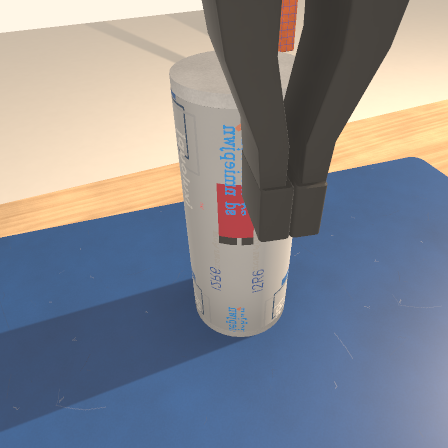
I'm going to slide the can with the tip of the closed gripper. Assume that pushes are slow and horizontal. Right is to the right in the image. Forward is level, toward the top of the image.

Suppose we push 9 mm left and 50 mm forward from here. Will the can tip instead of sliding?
Yes
